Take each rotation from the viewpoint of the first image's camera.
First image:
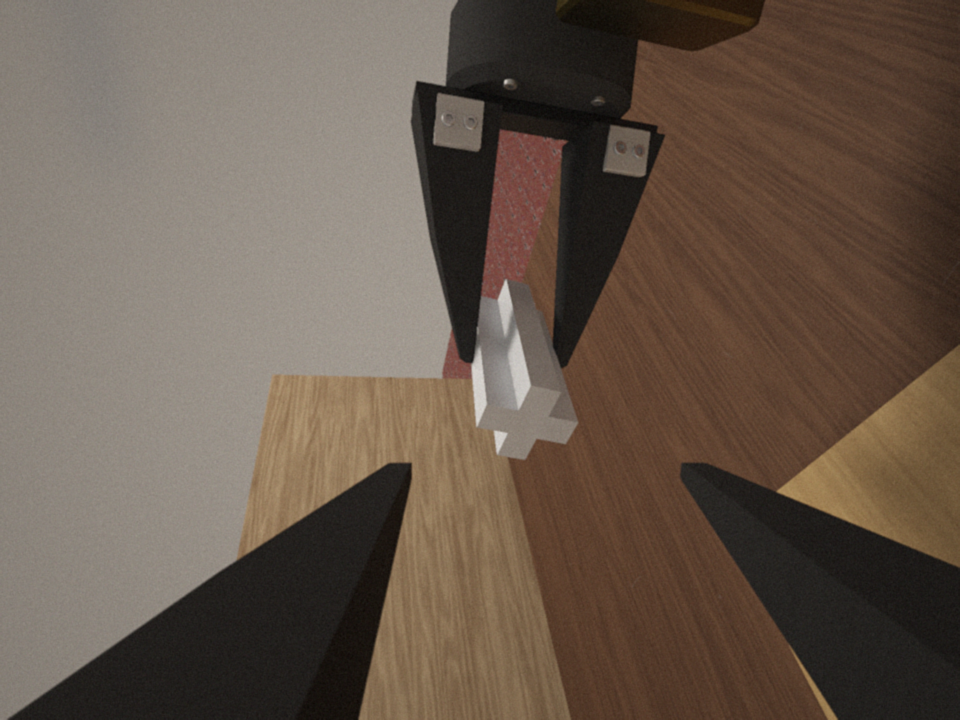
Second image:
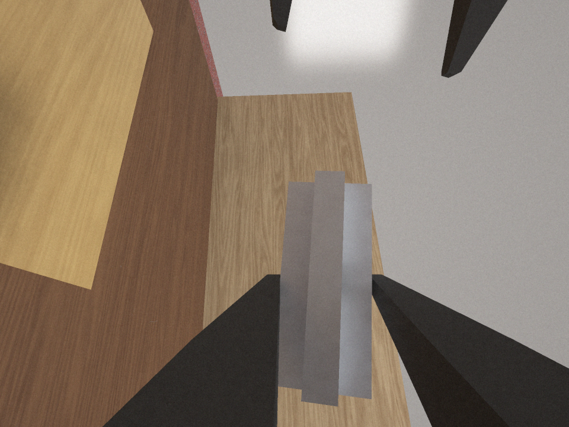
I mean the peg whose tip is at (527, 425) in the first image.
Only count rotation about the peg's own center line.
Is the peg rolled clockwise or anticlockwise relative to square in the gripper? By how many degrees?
Clockwise, 7.4°
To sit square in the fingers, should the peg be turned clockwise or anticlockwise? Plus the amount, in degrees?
Anticlockwise, 7.4°
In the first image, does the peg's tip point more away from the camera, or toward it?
Toward
